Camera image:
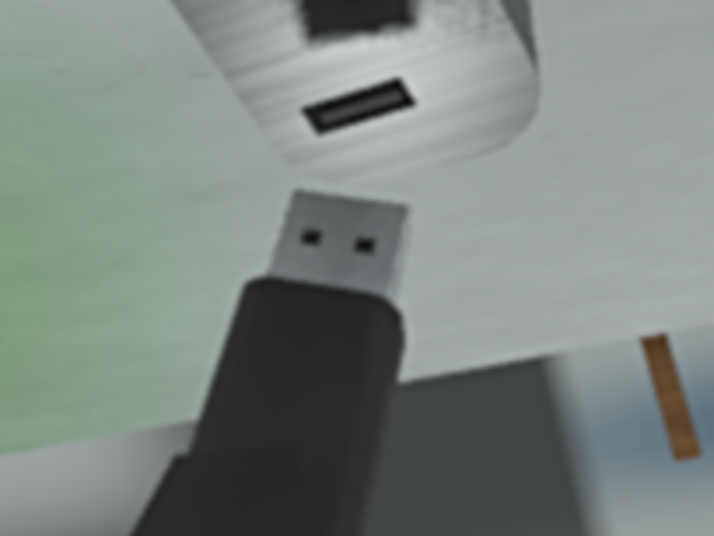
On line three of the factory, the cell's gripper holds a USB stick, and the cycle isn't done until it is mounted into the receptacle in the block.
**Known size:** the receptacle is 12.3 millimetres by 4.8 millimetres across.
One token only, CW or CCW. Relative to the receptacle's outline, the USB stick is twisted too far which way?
CW
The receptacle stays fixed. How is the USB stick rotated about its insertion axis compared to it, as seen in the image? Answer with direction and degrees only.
clockwise 21 degrees
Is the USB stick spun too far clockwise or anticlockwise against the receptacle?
clockwise
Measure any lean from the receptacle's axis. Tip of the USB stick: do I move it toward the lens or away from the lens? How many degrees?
Away from the lens, 5°
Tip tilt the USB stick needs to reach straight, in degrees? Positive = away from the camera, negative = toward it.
+5°
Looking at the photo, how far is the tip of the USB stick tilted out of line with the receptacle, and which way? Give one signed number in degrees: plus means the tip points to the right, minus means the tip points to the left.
10°
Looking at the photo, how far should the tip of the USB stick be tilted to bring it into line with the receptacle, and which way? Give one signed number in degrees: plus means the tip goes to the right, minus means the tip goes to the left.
-10°
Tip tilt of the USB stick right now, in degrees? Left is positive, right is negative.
-10°
